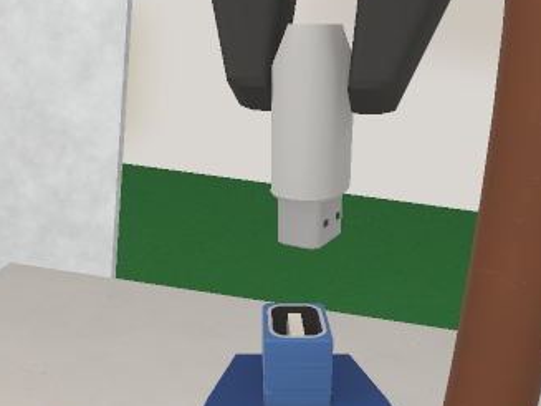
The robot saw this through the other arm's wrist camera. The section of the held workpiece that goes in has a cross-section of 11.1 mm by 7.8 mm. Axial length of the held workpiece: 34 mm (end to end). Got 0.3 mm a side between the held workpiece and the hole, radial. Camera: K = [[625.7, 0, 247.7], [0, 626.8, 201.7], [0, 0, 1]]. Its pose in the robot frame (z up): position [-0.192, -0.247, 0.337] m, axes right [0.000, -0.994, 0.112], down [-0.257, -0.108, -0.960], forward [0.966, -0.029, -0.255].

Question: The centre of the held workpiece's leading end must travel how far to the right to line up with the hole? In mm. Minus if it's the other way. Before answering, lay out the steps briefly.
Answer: Tip at [309, 237], hole at [295, 320]
Gap along the axis ≈ 15.0 mm
Pushed straight in, it lands at [307, 319]
Its miss has a component of 11.4 px to the right
Scale that way ≈ 5.81 px/mm
Offset = 11.4 / 5.81 = 2.0 mm
=> -2.0

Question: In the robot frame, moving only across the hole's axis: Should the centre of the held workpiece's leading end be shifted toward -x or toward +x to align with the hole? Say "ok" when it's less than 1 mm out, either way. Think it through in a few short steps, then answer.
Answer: Move to the right ≈ -2.0 mm, along [-0.09, -0.99, 0.11]
Move further from the camera ≈ -0.3 mm, along [1.00, -0.09, 0.01]
x: -2.0 × -0.09 + -0.3 × 1.0 = -0.1 mm
=> ok

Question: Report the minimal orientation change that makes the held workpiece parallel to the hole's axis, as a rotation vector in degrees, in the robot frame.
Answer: [0, 1, 0]

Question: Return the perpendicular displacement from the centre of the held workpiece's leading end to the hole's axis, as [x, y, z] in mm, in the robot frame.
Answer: [-0.1, 2.0, -0.2]

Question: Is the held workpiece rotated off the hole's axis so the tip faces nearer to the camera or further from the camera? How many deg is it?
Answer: Further, 1°

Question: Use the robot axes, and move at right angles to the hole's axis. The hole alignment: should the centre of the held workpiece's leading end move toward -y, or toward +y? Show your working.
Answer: Move to the right ≈ -2.0 mm, along [-0.09, -0.99, 0.11]
Move further from the camera ≈ -0.3 mm, along [1.00, -0.09, 0.01]
y: -2.0 × -0.99 + -0.3 × -0.09 = 2.0 mm
=> +y

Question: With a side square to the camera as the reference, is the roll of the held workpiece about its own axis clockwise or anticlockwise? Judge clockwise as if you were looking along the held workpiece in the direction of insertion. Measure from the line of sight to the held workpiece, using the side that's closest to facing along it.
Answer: Clockwise

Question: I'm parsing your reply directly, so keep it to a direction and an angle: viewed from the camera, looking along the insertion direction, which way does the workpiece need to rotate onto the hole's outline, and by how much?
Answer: counterclockwise 31°

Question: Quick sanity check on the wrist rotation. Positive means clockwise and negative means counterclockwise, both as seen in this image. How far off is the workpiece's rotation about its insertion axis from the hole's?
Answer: 31°

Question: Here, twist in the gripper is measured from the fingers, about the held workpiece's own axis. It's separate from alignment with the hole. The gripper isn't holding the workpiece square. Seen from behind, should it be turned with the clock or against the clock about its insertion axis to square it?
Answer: It should be turned against the clock.

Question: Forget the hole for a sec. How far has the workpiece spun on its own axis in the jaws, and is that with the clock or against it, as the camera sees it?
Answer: 15 degrees with the clock

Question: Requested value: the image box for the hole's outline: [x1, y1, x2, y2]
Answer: [270, 305, 324, 335]

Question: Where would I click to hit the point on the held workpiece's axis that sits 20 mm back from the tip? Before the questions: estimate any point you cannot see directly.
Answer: [312, 117]

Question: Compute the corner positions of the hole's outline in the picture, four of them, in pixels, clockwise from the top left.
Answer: [270, 305], [316, 305], [324, 335], [273, 335]

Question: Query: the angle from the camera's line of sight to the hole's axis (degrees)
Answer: 64°

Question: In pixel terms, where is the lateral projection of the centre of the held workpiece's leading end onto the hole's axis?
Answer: [297, 237]
